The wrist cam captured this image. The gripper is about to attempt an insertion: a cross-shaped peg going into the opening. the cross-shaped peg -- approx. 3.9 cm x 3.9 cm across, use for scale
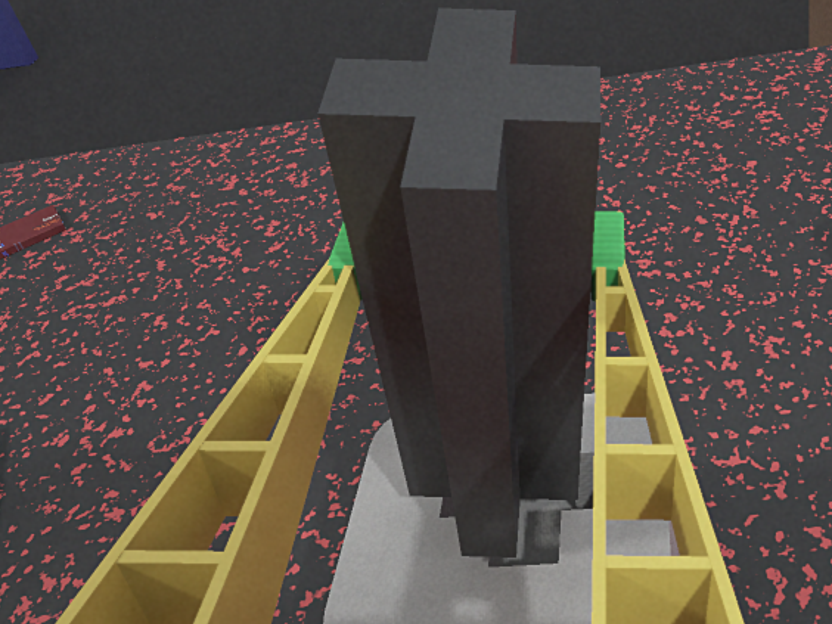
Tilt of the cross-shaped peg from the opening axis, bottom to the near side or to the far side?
far side
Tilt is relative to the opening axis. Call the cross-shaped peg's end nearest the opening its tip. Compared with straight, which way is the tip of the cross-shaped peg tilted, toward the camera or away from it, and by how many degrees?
Away from the camera, 13°
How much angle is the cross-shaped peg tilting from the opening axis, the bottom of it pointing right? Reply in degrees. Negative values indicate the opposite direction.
-6
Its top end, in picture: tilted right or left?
right
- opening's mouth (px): (530, 483)
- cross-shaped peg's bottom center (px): (495, 473)
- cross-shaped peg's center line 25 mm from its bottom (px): (491, 420)
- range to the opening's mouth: 23.2 cm
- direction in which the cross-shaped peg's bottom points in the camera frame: [-0.03, 0.70, 0.71]
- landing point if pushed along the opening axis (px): (501, 492)
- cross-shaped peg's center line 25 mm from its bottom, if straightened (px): (474, 402)
